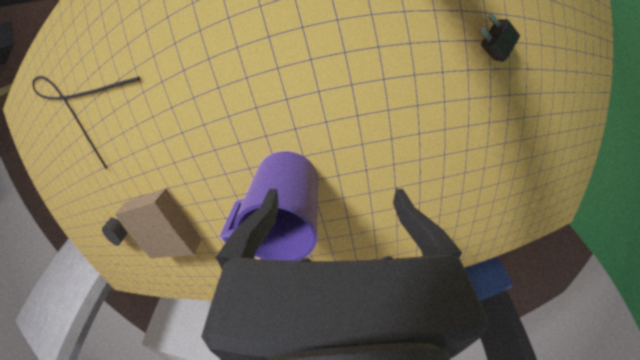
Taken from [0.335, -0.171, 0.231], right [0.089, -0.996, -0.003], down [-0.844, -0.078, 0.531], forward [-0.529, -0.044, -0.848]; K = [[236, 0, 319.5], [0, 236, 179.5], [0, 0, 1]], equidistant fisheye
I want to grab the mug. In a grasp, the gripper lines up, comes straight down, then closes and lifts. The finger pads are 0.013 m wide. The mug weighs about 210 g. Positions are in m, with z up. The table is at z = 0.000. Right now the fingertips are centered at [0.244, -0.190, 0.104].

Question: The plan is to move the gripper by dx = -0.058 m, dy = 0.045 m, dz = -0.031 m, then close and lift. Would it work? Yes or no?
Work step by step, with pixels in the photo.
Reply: Open fingertips: [237, 222] and [321, 224]
Their height above the table: 0.073 m
Way in: clear.
The fingers overlap it by 0.020 m from their tips.
Width at the pads: 0.072 m
Once gripped, the pads press on it head-on.
Weight: about 210 g
Center of mass: [277, 201], 0.005 m horizontally from the middle of where it's gripped
The pads can hold that.
Answer: Yes
